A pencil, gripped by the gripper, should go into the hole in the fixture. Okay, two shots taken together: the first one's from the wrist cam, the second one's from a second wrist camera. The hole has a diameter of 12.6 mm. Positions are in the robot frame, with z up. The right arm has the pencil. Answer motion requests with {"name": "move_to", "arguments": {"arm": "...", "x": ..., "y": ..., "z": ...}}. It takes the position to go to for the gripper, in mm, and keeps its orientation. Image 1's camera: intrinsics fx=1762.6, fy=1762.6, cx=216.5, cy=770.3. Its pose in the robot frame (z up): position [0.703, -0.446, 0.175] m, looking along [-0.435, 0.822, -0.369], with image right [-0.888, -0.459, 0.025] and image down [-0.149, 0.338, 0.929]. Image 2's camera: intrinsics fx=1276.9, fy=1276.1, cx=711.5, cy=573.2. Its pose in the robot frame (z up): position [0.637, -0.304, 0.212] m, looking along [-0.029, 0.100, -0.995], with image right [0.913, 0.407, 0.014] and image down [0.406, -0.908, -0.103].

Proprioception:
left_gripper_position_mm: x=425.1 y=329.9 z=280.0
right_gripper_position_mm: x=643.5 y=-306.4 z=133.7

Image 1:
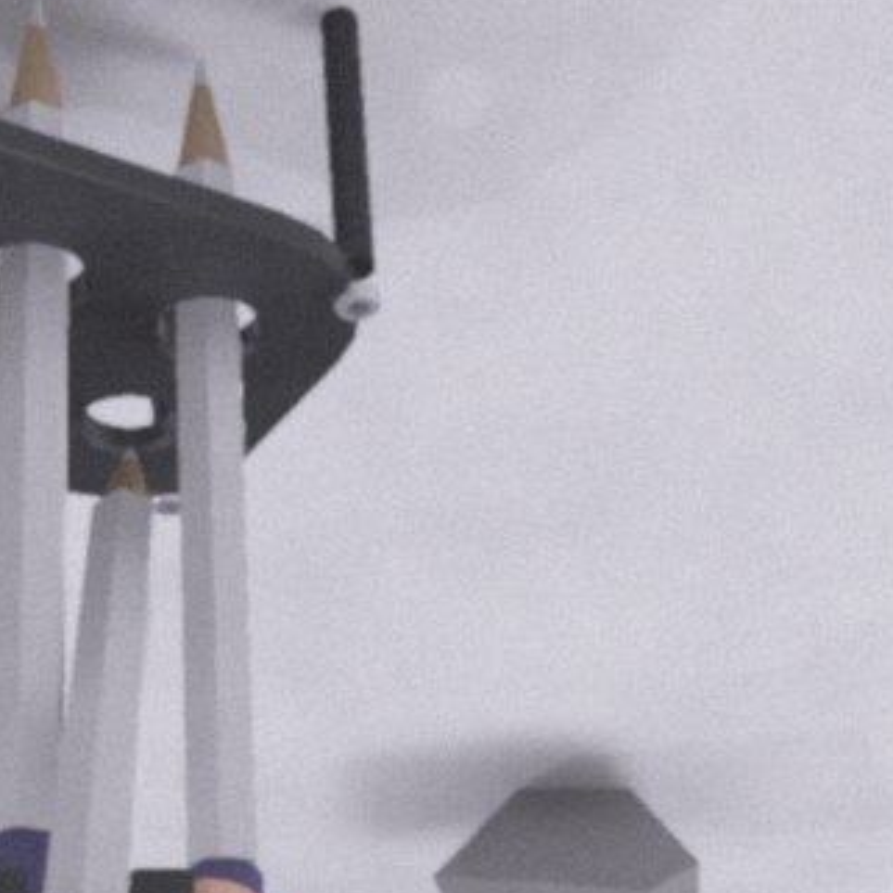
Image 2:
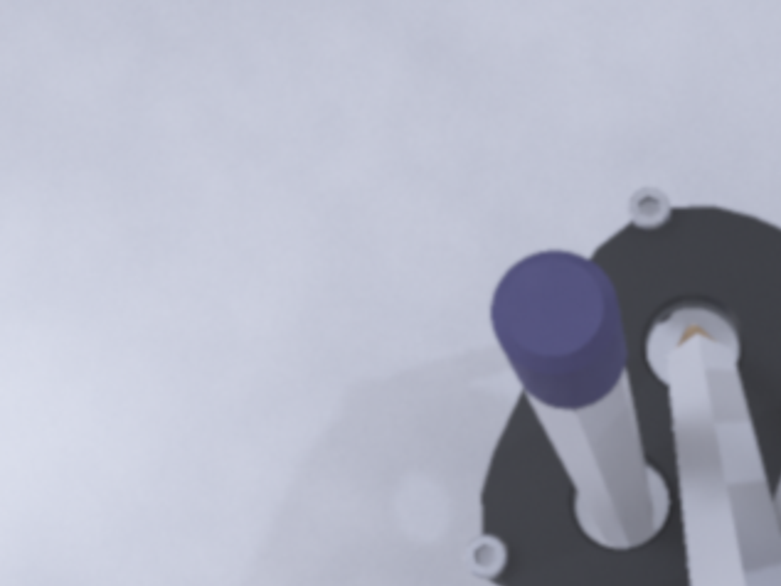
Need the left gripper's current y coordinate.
329.9 mm

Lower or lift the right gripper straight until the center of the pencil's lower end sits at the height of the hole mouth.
{"name": "move_to", "arguments": {"arm": "right", "x": 643.5, "y": -306.4, "z": 131.1}}
